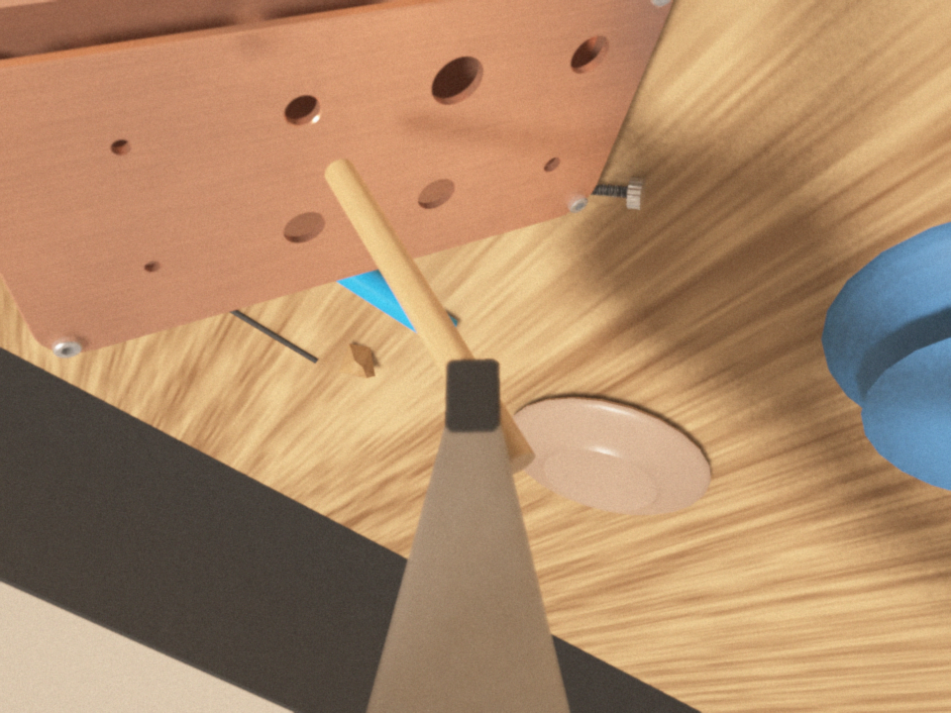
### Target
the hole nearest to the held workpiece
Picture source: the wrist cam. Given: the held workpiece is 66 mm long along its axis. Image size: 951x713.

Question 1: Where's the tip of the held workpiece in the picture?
(339, 171)
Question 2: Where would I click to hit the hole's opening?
(303, 111)
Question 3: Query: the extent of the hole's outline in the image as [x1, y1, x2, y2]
[285, 96, 320, 126]
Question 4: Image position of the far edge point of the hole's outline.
(310, 123)
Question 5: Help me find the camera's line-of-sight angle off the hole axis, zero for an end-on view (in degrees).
45.1
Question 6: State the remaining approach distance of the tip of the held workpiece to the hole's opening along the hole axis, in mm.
20.4 mm
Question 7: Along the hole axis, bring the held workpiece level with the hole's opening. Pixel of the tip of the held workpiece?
(299, 98)
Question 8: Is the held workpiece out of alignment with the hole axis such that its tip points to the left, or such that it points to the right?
left
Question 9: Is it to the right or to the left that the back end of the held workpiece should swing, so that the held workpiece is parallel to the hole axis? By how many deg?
1.9 degrees left
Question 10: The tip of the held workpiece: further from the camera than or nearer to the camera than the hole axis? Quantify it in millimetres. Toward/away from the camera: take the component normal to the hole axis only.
3.5 mm nearer
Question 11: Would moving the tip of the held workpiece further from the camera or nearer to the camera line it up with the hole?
further
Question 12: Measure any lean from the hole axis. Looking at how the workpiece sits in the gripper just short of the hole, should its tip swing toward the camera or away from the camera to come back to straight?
Its tip should swing 3.8° toward the camera.
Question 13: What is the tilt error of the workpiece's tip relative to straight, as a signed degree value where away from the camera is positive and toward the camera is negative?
+3.8°
